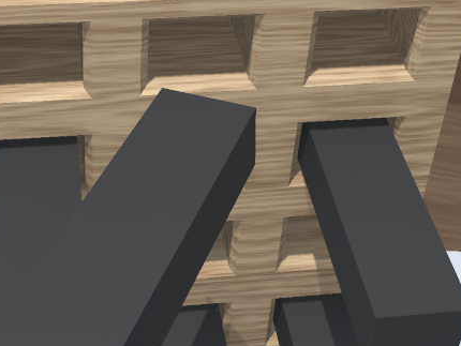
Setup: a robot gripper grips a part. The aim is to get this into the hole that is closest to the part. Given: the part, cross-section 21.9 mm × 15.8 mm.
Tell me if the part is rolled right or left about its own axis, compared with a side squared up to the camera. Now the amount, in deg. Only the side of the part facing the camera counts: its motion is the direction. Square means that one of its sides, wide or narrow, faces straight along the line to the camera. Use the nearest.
Left, 25 degrees
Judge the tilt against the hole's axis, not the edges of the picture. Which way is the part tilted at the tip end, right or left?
Right
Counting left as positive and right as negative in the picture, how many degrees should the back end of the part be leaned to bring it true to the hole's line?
-28°
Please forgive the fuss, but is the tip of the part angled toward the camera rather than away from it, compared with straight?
No
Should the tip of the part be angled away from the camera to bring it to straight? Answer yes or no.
no
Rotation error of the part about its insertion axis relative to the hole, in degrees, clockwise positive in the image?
-5
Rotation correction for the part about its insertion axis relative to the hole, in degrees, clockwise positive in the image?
+5
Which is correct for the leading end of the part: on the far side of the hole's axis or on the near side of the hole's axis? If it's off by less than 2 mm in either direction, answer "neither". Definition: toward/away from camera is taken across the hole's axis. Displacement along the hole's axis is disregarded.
neither
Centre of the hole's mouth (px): (201, 55)
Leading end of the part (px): (209, 125)
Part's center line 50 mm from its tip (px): (114, 281)
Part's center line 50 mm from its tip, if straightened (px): (252, 305)
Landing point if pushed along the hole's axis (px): (193, 57)
